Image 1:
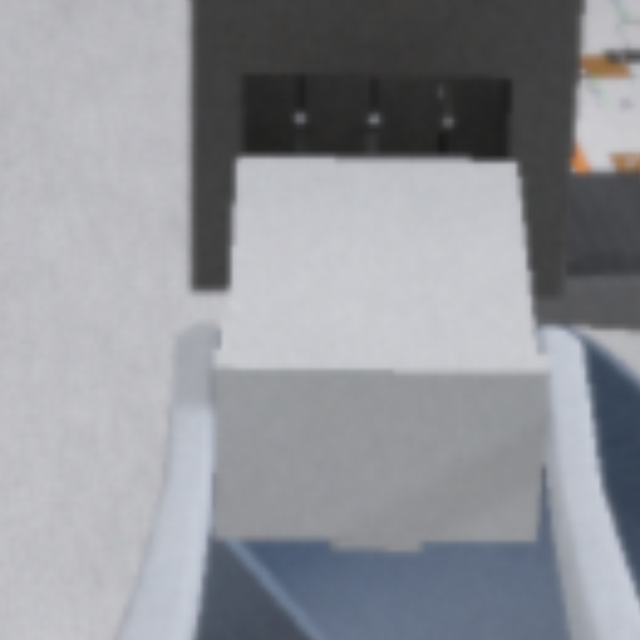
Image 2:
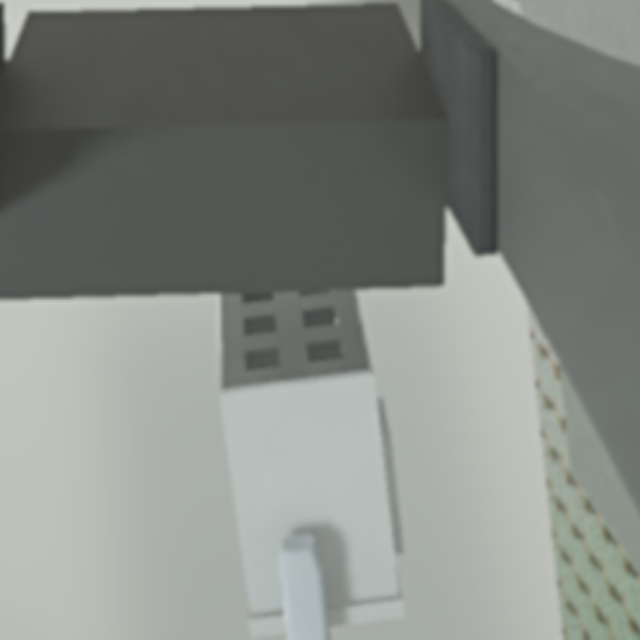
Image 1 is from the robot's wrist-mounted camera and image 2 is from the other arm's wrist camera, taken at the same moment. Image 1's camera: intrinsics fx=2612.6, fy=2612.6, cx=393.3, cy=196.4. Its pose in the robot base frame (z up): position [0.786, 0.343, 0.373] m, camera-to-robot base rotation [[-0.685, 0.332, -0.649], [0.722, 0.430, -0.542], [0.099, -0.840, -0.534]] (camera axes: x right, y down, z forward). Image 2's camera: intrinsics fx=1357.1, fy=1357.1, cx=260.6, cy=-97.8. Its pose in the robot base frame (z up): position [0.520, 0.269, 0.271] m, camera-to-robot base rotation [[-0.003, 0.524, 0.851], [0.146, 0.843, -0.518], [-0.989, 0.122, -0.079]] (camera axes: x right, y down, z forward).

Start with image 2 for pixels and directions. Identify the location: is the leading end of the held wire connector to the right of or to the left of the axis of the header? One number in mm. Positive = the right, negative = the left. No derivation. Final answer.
0.3

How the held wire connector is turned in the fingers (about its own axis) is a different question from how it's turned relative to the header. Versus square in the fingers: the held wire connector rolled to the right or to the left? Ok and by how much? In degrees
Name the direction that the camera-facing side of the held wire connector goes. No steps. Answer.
0°

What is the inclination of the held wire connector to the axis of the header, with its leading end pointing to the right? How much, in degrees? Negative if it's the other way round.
-6

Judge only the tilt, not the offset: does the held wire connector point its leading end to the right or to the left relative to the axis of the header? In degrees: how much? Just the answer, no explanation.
6° left

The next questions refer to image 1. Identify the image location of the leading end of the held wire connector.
[374, 236]

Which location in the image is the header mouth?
[374, 160]

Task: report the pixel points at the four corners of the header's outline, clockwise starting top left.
[240, 72], [512, 77], [503, 245], [239, 241]

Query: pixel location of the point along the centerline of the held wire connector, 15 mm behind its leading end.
[377, 354]

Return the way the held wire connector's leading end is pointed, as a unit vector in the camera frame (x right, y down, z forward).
[-0.02, -0.55, 0.83]

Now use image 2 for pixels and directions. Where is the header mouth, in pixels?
[285, 208]

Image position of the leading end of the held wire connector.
[289, 320]

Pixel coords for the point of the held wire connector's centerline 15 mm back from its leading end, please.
[305, 450]

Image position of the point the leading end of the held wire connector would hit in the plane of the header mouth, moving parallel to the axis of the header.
[288, 207]

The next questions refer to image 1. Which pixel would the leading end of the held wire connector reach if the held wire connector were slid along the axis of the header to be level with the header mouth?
[372, 164]

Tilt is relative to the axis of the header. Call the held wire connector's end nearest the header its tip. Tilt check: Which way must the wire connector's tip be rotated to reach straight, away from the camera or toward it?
The tip must be rotated 6° away from the camera.

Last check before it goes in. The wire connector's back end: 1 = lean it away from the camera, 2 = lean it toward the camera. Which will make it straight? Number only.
2
